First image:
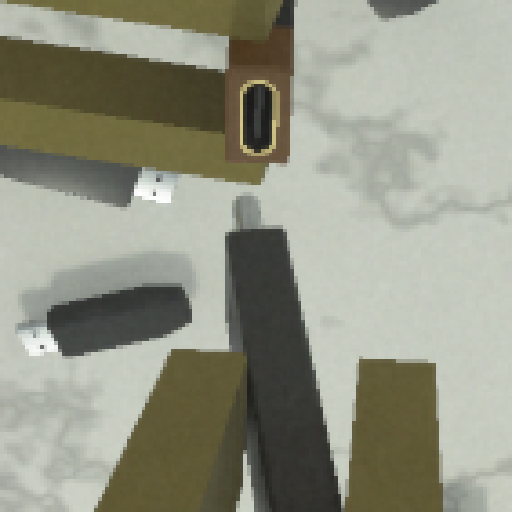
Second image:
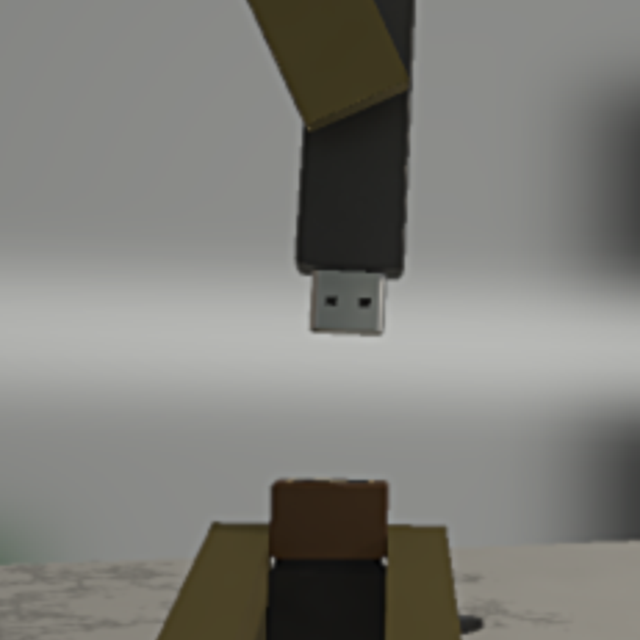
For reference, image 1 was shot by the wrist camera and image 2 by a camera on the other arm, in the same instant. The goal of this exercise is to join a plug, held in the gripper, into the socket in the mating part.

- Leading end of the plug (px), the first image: (246, 225)
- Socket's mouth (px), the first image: (258, 117)
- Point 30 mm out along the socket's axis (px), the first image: (247, 312)
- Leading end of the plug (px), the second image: (346, 333)
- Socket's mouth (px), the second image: (331, 481)
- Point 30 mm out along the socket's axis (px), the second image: (339, 211)
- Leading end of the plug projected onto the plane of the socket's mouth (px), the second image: (342, 481)
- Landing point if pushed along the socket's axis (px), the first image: (251, 126)

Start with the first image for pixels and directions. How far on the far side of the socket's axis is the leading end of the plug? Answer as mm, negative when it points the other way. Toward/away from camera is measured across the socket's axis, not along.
+1

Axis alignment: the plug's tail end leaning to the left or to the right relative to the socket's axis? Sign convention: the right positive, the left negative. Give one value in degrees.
+8.8

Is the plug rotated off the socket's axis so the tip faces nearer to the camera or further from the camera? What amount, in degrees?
0.8° nearer
